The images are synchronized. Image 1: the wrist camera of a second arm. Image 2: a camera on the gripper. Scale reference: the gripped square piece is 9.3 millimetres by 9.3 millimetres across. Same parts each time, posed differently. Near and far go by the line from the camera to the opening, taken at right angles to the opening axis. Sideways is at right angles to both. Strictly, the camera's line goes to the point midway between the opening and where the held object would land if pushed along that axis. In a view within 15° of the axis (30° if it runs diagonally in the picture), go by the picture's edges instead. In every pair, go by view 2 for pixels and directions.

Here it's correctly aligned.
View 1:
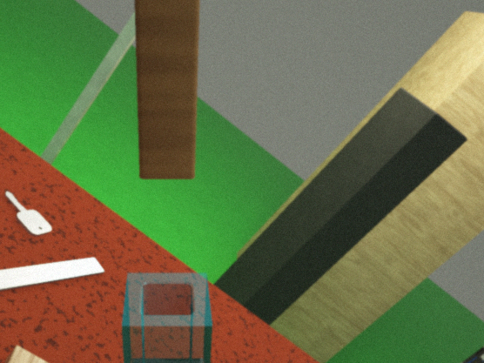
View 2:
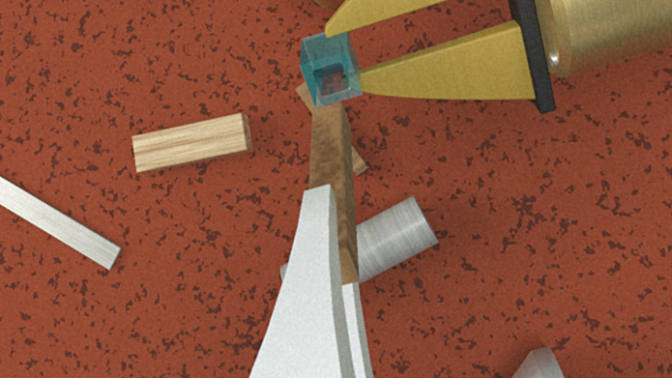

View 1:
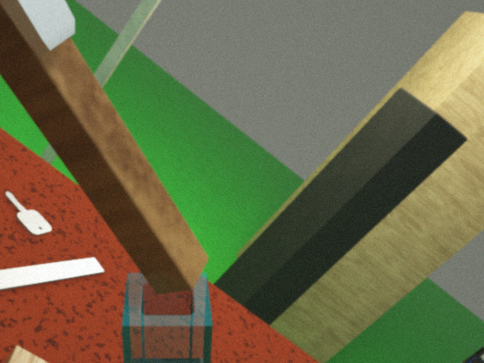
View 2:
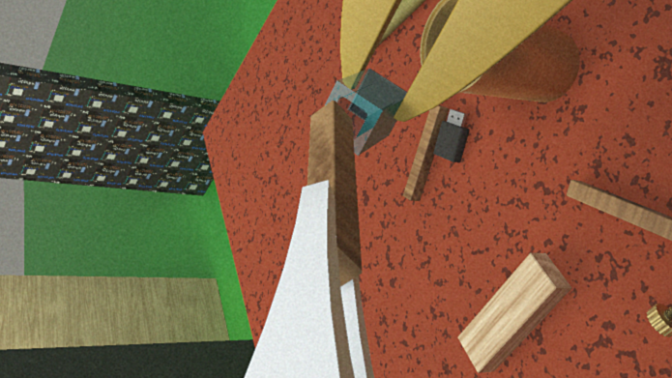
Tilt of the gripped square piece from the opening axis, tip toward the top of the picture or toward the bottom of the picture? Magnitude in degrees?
up, 25°
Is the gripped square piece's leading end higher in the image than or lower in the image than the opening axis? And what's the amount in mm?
higher, 2.1 mm
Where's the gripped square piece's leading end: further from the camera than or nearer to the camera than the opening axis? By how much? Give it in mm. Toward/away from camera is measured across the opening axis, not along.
further, 2.3 mm
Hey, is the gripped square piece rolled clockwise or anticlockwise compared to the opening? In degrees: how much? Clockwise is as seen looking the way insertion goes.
clockwise, 26°
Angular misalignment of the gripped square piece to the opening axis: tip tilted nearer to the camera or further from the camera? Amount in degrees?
further, 17°
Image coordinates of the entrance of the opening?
(347, 118)

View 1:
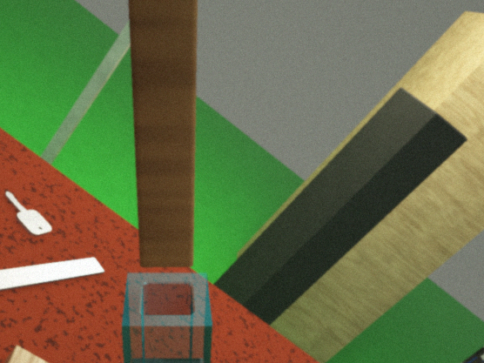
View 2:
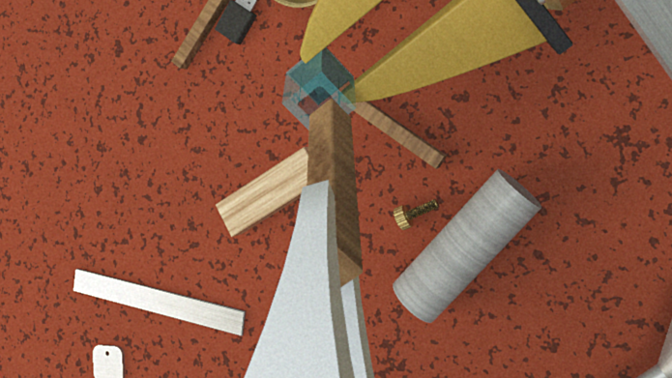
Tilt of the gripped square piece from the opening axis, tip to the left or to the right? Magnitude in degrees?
0°
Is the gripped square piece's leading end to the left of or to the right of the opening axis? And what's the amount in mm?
right, 3.5 mm
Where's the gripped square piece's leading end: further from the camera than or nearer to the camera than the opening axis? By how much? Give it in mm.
nearer, 3.1 mm
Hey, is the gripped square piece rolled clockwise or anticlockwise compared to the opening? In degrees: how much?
0°
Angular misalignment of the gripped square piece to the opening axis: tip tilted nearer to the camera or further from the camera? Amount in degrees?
0°
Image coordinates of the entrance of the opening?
(319, 105)

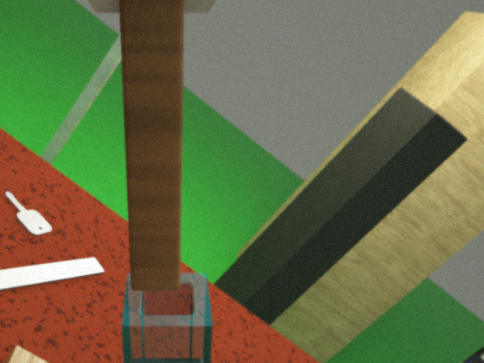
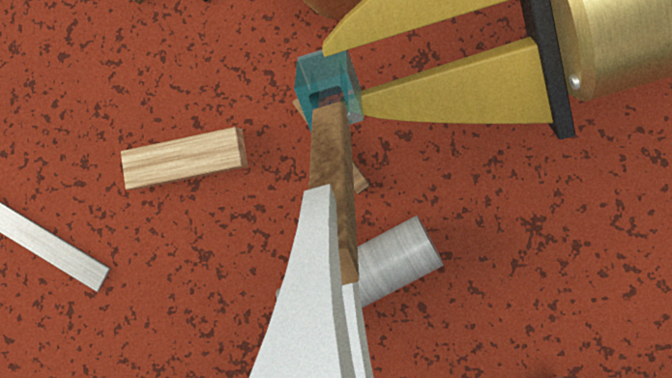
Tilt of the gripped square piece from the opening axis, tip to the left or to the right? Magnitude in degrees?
0°
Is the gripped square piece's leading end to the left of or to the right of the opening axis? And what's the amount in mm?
right, 0.7 mm
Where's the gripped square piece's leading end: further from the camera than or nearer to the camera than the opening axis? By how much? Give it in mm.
further, 2.1 mm
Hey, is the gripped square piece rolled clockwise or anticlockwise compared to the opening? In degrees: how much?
0°
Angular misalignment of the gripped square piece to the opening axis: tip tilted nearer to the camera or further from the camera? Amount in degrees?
0°
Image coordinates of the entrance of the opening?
(329, 104)

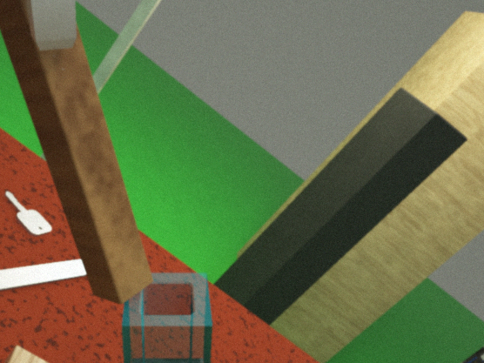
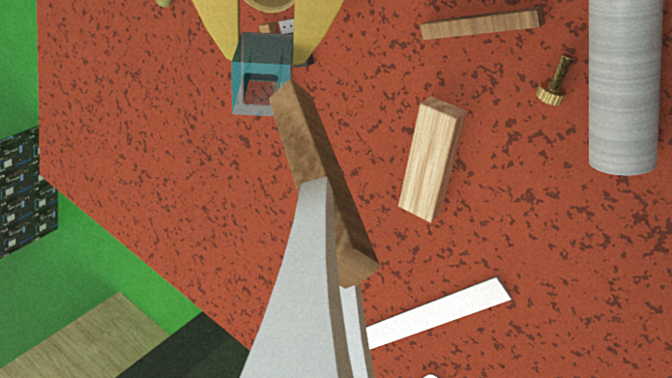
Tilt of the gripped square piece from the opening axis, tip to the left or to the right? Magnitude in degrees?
left, 15°
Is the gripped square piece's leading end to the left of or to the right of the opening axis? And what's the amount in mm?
right, 8.9 mm
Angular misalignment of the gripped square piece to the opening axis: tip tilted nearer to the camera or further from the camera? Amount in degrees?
nearer, 5°
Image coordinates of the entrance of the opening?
(260, 89)

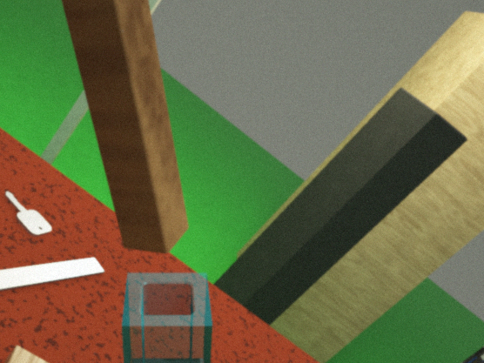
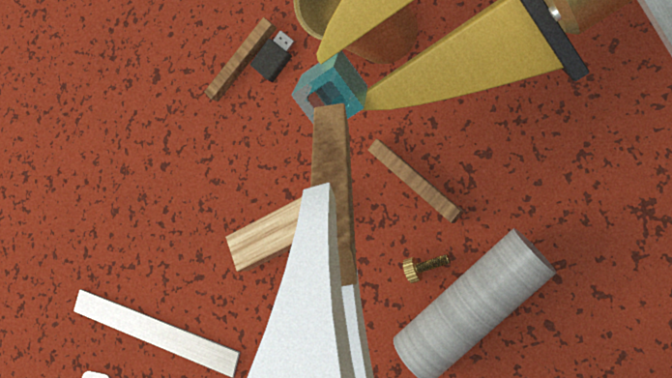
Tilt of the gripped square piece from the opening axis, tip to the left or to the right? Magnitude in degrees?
left, 8°
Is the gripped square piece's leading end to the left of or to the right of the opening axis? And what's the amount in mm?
right, 2.9 mm
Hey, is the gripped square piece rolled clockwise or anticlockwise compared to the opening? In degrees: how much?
clockwise, 27°
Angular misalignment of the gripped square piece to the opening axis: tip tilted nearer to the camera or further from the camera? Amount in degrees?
nearer, 6°
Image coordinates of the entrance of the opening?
(327, 101)
